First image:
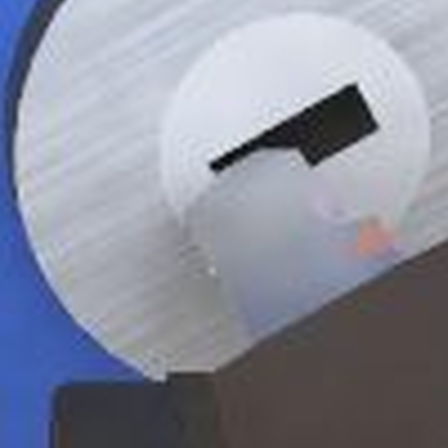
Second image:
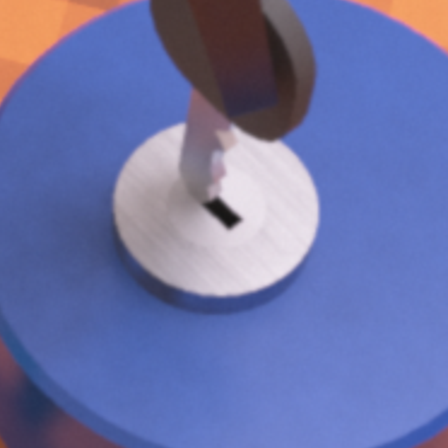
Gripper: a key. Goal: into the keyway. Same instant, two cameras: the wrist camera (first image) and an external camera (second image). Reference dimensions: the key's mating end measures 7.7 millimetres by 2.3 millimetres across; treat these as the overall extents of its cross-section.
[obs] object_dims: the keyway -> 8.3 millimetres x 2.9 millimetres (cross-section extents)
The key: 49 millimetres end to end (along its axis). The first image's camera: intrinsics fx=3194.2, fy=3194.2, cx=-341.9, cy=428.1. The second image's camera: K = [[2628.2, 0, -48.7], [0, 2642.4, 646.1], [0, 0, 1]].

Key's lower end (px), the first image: (248, 180)
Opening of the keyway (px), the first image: (293, 146)
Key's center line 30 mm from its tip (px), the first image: (386, 382)
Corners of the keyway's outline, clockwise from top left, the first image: (207, 162), (354, 80), (380, 129), (233, 210)
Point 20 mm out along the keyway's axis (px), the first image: (377, 271)
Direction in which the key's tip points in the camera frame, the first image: [-0.02, -0.35, 0.94]
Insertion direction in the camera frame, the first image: [0.00, -0.36, 0.93]
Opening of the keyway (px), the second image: (216, 206)
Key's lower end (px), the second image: (200, 193)
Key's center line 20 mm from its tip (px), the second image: (216, 111)
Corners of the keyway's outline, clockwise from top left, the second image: (187, 192), (203, 180), (244, 220), (228, 232)
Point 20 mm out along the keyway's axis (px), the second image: (231, 122)
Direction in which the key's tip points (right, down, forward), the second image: [-0.02, 0.38, 0.93]
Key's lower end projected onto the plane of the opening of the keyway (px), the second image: (200, 194)
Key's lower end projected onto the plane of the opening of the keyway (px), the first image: (247, 179)

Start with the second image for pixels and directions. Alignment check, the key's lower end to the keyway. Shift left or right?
Right

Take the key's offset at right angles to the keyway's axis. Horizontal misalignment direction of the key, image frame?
left

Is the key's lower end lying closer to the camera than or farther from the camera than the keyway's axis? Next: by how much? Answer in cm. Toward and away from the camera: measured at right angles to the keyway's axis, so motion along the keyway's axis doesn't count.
Farther, 0.1 cm

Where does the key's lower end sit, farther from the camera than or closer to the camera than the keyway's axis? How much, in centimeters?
Farther, 0.1 cm

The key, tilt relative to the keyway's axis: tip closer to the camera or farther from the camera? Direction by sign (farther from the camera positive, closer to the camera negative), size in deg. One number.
+1

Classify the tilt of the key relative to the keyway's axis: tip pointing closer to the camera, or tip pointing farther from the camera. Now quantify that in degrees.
Farther, 1°
